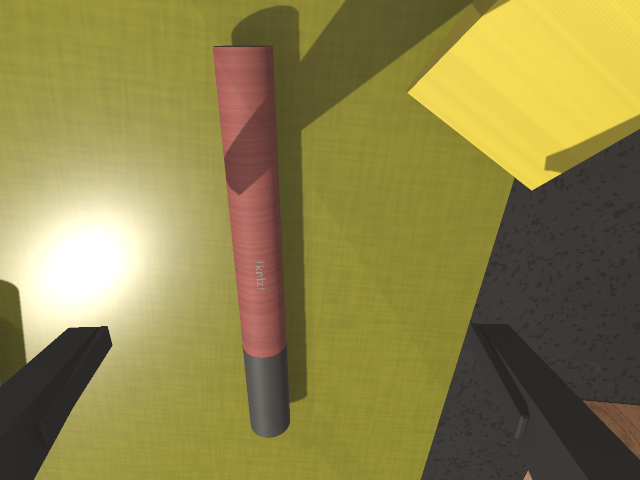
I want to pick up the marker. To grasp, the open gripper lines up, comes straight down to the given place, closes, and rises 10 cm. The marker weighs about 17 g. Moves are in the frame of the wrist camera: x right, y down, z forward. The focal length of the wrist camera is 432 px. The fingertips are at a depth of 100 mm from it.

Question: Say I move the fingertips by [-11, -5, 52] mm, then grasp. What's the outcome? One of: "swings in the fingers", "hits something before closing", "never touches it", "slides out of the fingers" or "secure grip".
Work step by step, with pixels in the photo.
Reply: Open fingertips: [152, 286] and [387, 285]
Their height above the table: 5 mm
Way in: clear.
The fingers overlap it by 12 mm from their tips.
Width at the pads: 15 mm
Once gripped, the pads press on it head-on.
Weight: about 17 g
Center of mass: [259, 273], 7 mm horizontally from the middle of where it's gripped
The pads can hold that.
Answer: secure grip

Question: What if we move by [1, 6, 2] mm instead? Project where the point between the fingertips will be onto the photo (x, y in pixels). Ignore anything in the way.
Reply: [296, 356]

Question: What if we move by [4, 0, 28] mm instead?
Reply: [311, 313]

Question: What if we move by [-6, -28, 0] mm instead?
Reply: [265, 214]

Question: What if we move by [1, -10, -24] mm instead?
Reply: [285, 306]

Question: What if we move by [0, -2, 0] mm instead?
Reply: [290, 323]

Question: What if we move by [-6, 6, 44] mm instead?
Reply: [282, 322]
